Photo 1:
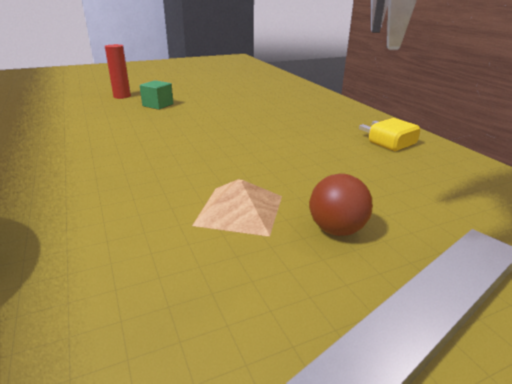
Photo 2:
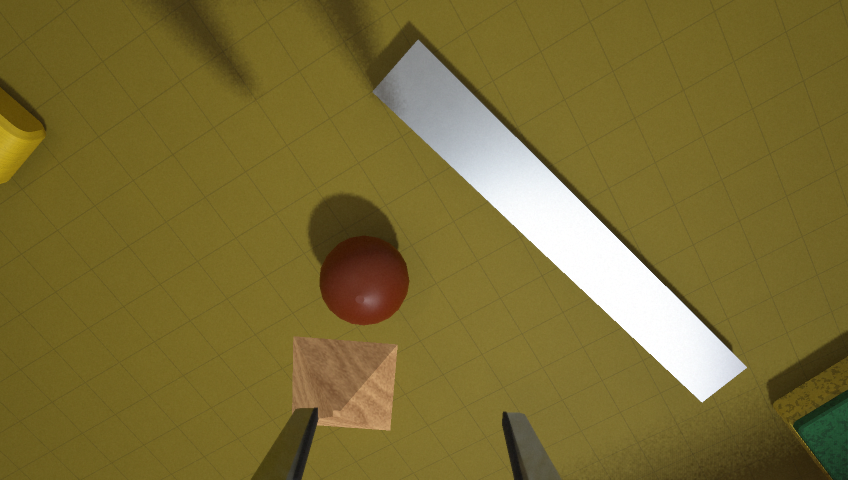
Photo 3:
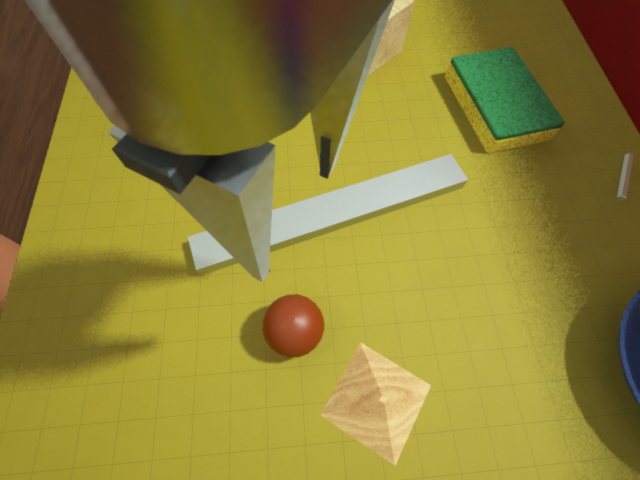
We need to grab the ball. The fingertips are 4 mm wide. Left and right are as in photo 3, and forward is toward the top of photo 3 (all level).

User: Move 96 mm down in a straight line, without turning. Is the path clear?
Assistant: No.
